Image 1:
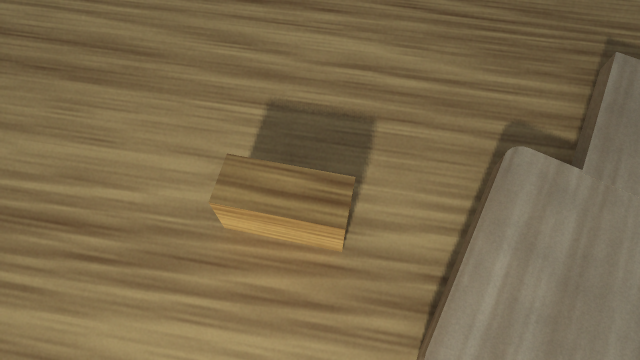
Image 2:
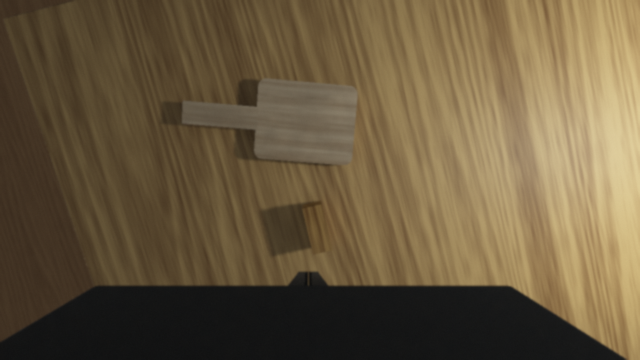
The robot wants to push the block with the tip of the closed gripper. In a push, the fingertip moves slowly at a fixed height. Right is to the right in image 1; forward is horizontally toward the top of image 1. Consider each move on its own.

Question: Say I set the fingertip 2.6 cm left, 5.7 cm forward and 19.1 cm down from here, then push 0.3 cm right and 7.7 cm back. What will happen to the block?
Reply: It slides, and turns counterclockwise by about 50° (seen from above).

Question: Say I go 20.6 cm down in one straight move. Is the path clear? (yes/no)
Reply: no

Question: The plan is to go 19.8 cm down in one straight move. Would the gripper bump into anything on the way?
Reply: Yes

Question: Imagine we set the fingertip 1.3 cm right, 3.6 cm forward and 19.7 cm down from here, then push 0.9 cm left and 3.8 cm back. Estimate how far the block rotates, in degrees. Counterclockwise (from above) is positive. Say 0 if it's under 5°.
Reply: -23

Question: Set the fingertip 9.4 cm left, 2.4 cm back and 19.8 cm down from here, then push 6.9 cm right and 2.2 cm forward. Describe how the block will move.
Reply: It slides, and turns clockwise by about 20° (seen from above).

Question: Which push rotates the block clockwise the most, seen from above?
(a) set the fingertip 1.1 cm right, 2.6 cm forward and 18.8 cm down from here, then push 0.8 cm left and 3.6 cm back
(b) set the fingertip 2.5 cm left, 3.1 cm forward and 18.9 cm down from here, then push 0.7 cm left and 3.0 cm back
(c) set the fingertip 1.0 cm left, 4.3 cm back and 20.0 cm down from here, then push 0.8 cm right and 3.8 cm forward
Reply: (a)
